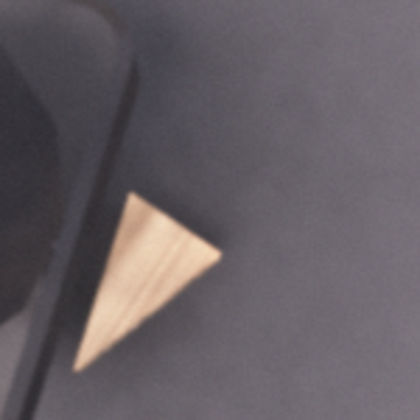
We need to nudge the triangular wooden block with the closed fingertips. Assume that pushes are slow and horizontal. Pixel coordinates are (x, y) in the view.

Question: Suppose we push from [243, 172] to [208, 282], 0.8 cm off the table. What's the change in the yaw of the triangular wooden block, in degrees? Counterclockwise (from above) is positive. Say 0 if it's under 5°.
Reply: -45
